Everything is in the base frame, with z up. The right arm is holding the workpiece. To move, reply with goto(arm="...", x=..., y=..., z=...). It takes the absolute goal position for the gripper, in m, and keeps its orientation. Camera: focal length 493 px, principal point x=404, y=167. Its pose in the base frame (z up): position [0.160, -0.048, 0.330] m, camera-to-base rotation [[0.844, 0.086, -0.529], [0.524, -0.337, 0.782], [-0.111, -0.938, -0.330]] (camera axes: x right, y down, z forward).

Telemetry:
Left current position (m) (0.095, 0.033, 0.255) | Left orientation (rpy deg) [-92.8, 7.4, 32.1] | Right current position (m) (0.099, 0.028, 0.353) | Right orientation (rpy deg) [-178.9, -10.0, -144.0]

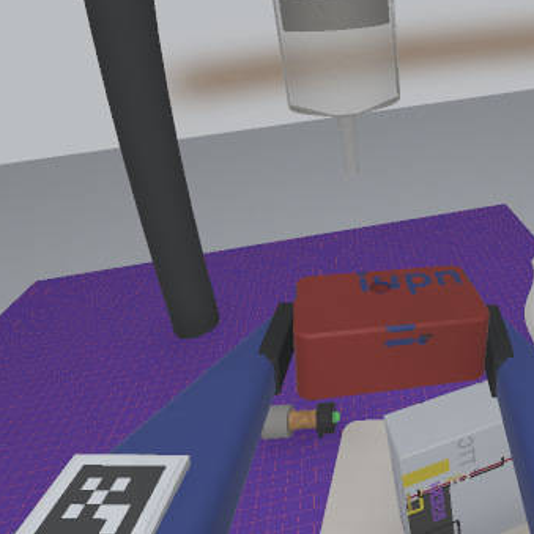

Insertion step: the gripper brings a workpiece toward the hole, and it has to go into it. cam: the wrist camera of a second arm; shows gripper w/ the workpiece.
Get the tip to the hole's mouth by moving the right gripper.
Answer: goto(arm="right", x=0.100, y=0.030, z=0.324)

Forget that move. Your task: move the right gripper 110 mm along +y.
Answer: goto(arm="right", x=0.099, y=0.138, z=0.353)
